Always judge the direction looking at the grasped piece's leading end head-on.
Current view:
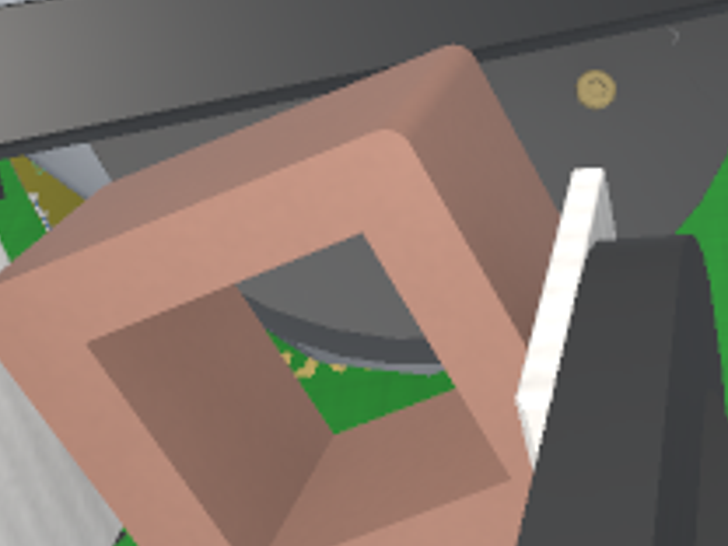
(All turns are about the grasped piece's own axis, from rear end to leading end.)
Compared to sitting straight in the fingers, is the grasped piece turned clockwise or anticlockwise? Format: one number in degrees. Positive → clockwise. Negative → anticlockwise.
18.5
